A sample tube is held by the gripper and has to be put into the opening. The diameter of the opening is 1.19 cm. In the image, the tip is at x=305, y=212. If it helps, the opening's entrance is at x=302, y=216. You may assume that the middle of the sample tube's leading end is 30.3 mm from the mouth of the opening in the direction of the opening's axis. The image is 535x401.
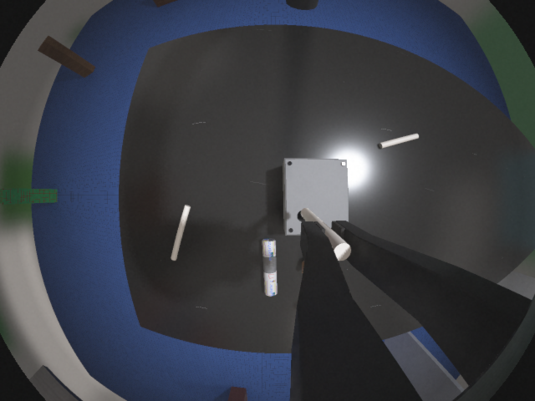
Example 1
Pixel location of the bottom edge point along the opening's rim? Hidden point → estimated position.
x=302, y=221
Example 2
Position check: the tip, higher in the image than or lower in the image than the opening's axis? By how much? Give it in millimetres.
6.3 mm higher
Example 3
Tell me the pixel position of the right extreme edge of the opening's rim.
x=308, y=216
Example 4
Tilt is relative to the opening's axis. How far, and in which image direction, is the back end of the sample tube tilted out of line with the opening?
2° to the right
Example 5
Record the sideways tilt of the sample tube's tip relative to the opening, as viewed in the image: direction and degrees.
Left, 2°
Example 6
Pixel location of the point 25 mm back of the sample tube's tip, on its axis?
x=312, y=219
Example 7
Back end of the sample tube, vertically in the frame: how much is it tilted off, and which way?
7°, down
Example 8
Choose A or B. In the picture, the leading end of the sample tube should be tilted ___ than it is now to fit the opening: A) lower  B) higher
A
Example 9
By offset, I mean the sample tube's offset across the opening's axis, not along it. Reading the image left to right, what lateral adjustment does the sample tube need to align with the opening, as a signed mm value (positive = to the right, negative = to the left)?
+2.4 mm
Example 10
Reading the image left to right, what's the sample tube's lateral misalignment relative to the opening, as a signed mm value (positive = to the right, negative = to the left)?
-2.4 mm
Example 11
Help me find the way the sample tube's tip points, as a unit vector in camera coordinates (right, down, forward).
[0.00, -0.14, 0.99]
